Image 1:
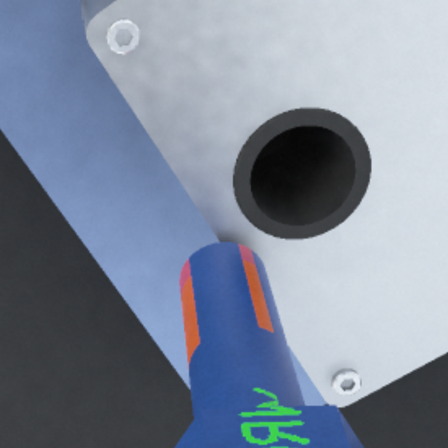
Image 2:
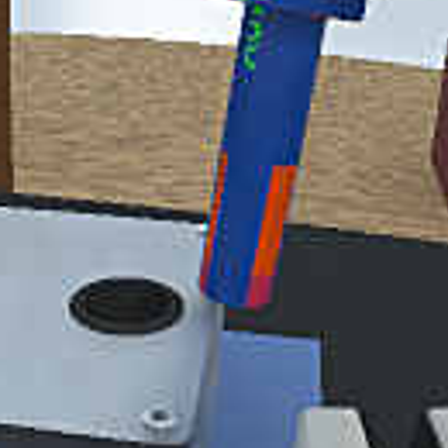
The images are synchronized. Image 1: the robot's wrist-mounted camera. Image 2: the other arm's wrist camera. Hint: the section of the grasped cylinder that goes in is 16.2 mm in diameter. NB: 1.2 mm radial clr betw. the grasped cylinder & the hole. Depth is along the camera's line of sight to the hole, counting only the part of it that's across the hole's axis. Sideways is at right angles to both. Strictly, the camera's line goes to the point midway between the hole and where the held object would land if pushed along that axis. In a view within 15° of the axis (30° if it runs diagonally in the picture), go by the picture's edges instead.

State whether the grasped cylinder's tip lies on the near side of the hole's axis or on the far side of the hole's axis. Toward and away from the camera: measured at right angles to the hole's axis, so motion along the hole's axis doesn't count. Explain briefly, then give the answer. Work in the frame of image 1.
Image 1: leading end at (222, 280), hole at (302, 176)
Image 2: leading end at (234, 289), hole at (127, 302)
Let g be the gap along the axis, d the offset away from image 1's camera, and s the offset to the right in image 1
s ≈ -21.6 mm
In image 1 it looks 6.0 mm out along the axis: 0.37 g + 0.91 d + 0.15 s = 6.0
In image 2 it looks 3.2 mm out along the axis: 0.88 g + 0.47 d + 0.1 s = 3.2
Solving: g = 0.9 mm, d = 9.8 mm
Answer: far side

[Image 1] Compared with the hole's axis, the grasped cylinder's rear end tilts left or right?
left

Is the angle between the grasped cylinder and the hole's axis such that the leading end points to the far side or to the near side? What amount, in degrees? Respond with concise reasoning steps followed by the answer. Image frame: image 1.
If it were straight, the grasped cylinder would be seen about 25° from end-on
It's seen about 27° from end-on
Its rear end leans 27 - 25 = 2° to the far side, so its leading end points to the near side
Answer: near side, 2°
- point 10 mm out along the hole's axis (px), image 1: (316, 193)
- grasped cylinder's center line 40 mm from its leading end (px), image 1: (246, 399)
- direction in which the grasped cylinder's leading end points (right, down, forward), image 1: [0.10, -0.50, 0.86]
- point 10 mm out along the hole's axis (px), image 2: (127, 259)
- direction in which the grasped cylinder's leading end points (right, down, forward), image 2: [-0.14, 0.87, 0.47]
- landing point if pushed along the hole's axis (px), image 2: (233, 293)
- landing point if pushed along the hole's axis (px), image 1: (221, 279)

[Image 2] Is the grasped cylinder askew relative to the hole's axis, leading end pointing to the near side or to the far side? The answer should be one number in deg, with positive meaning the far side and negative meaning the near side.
0

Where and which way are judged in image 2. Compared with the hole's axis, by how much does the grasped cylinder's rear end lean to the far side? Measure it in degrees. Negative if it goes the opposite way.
0
